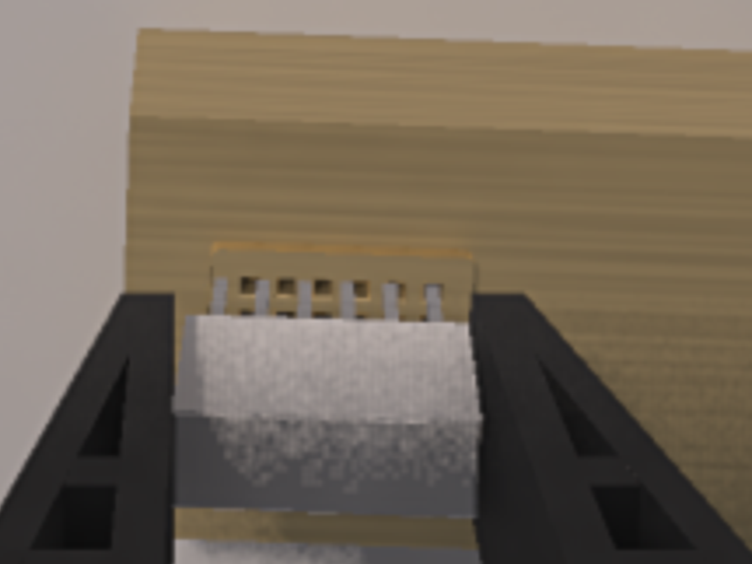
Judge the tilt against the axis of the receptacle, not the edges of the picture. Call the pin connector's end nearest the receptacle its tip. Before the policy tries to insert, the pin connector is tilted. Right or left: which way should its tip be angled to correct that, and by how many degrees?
Left, 4 degrees
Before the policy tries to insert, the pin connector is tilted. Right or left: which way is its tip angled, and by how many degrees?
Right, 4 degrees
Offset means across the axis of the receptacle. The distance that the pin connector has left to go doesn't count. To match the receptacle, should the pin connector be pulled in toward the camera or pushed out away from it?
Pushed out
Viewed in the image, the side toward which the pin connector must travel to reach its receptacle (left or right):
Right
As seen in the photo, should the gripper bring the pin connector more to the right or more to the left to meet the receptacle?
It should bring it more to the right.
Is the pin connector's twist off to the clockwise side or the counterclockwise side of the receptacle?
counterclockwise
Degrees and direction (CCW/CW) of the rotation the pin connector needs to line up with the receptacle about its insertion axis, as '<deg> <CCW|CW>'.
2 CW
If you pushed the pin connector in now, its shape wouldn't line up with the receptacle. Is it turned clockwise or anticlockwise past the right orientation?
It's turned anticlockwise past it.
